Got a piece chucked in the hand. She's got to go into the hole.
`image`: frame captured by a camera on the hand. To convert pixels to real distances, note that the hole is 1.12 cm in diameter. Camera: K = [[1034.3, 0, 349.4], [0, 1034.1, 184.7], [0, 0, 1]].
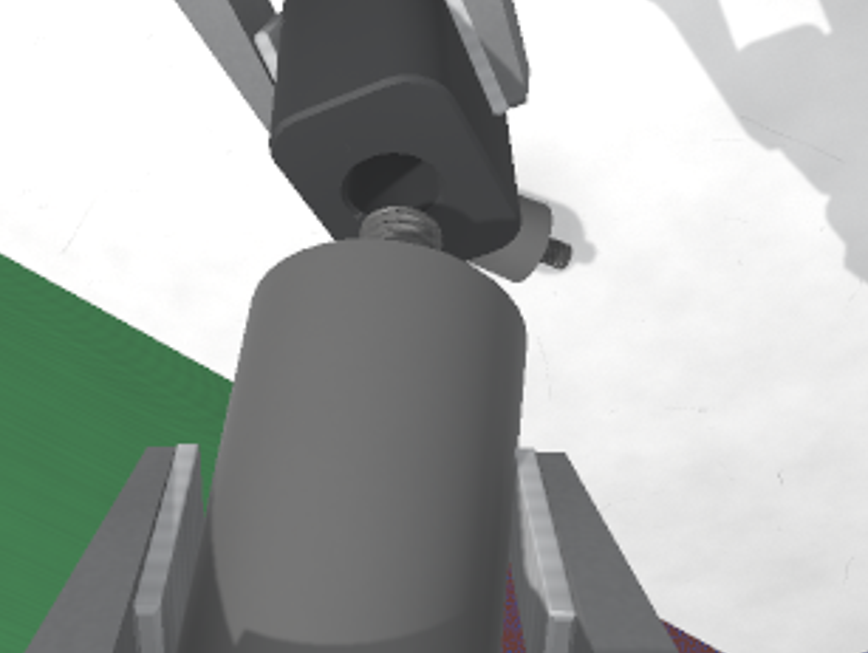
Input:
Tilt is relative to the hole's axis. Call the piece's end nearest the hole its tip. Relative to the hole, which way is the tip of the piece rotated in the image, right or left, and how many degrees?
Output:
Right, 8 degrees
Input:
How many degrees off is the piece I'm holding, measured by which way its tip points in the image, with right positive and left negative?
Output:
8°
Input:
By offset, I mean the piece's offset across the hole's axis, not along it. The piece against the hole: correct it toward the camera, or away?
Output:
toward the camera
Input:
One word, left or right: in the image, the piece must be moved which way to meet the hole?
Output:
left
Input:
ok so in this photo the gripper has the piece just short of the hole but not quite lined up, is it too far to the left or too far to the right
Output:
too far to the right
